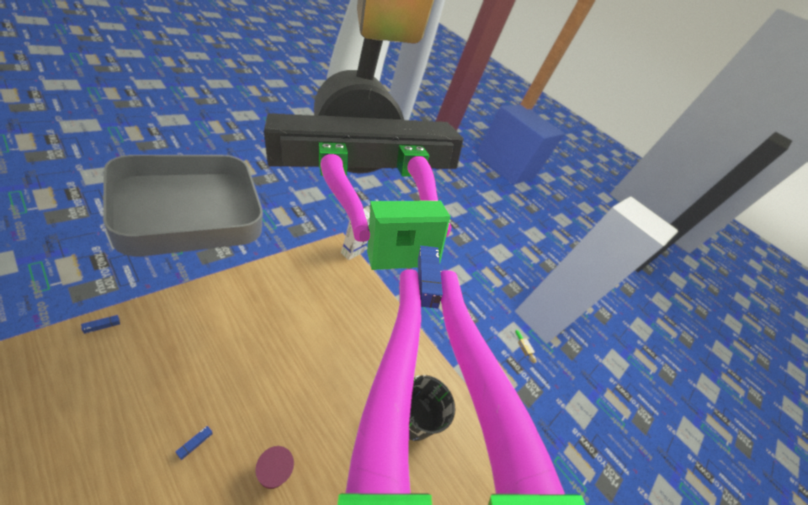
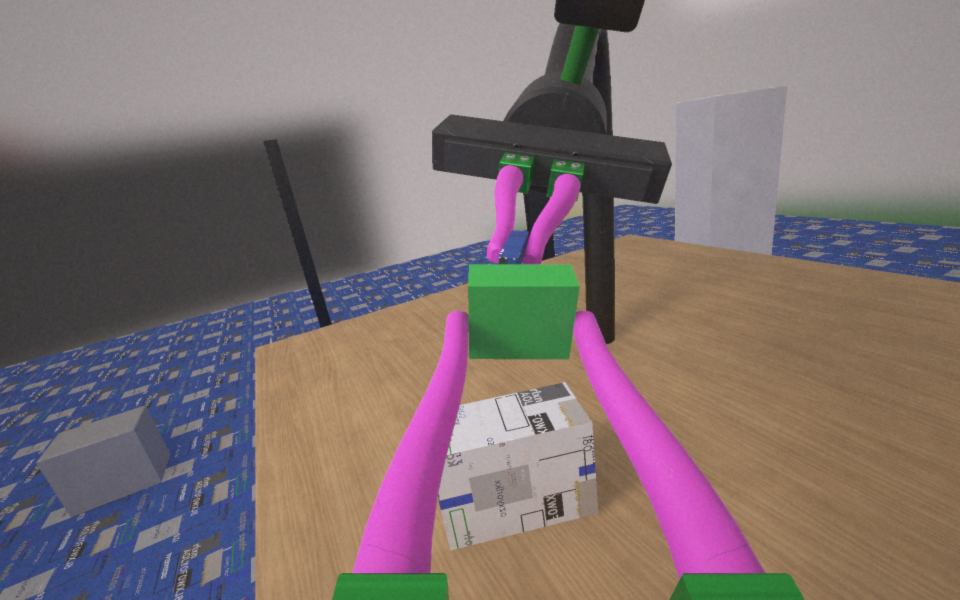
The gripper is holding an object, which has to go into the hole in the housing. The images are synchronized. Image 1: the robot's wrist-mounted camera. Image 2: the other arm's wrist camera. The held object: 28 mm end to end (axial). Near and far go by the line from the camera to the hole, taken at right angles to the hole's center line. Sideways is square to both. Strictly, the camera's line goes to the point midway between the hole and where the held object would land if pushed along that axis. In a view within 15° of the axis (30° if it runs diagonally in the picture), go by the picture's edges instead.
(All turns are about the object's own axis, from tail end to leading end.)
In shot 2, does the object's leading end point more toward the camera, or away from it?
Toward

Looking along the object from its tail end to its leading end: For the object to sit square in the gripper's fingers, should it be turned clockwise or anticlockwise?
Anticlockwise

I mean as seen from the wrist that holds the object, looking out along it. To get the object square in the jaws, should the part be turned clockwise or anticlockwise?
Anticlockwise
